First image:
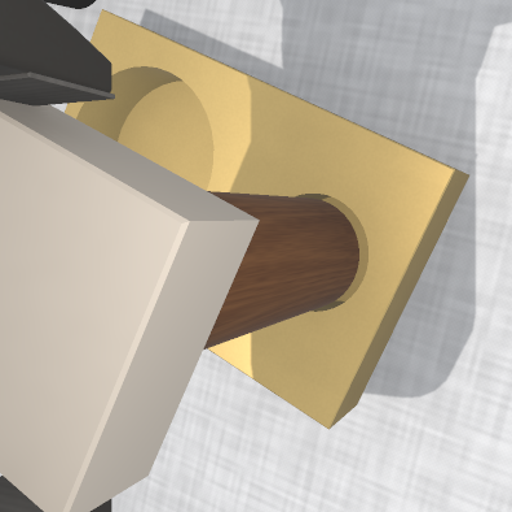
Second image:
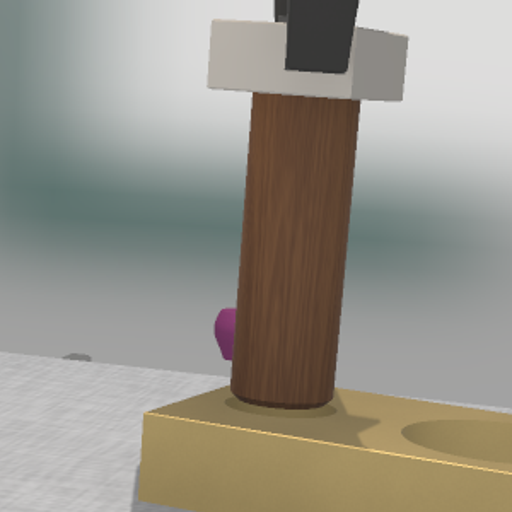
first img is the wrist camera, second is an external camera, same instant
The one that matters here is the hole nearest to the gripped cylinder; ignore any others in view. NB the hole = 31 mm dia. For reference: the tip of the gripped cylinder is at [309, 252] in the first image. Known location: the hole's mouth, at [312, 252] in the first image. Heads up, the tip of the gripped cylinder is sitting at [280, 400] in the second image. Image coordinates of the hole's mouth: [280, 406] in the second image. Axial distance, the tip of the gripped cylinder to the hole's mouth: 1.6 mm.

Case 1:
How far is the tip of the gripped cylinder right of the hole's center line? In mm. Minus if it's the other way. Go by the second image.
0
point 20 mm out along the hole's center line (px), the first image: [280, 256]
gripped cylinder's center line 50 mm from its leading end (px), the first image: [209, 266]
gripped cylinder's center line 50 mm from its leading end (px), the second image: [296, 215]
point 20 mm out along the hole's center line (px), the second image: [286, 333]
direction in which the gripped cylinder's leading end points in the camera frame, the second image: [-0.07, 0.96, 0.26]
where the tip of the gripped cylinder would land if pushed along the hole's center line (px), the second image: [280, 406]
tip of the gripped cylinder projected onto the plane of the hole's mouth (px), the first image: [312, 252]

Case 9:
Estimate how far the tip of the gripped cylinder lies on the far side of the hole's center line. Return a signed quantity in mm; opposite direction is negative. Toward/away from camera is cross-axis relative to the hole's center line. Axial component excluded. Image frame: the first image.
0
